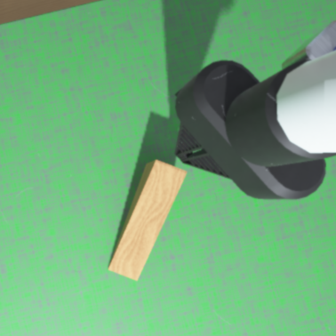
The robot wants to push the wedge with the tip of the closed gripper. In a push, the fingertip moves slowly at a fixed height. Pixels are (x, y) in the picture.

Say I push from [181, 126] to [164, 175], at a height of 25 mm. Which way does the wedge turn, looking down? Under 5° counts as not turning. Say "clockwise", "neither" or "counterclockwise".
neither
